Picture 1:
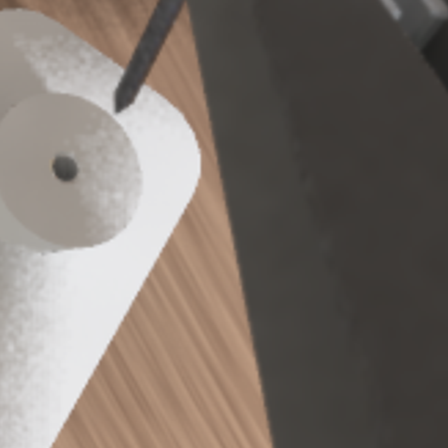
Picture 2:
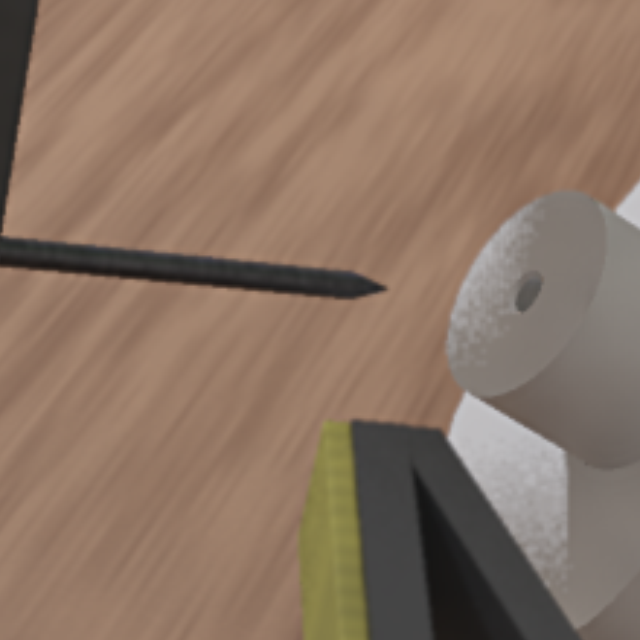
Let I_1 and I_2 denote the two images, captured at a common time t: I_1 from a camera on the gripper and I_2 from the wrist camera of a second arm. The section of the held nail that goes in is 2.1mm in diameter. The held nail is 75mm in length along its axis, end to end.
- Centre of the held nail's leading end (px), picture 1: (116, 113)
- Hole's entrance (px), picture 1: (66, 167)
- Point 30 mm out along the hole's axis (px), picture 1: (192, 124)
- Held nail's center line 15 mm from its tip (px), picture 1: (159, 26)
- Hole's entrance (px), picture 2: (525, 292)
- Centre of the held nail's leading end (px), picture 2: (386, 289)
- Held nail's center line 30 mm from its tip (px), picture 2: (27, 254)
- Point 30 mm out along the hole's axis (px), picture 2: (206, 94)
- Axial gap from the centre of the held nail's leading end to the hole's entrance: 9.5 mm
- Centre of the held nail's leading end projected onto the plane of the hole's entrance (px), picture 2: (484, 348)
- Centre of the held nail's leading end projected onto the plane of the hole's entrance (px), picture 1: (82, 127)

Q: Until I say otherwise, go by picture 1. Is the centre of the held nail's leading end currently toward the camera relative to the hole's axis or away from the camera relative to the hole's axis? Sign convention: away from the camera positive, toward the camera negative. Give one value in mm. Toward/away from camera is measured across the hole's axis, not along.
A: 3.9

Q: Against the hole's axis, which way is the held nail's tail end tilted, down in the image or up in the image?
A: Up

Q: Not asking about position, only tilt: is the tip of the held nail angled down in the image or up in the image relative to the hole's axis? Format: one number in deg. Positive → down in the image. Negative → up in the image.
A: 22.2

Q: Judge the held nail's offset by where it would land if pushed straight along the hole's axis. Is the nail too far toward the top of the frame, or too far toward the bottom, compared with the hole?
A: Too far toward the top

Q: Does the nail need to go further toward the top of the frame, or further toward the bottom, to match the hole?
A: Further toward the bottom

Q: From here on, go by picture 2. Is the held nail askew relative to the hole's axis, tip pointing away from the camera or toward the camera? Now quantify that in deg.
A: Away, 10.7 degrees

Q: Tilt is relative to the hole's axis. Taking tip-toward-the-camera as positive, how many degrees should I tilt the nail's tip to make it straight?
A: 10.7 degrees

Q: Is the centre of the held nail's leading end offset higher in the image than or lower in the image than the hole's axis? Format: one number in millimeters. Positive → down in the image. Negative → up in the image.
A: 5.1

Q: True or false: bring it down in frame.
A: False
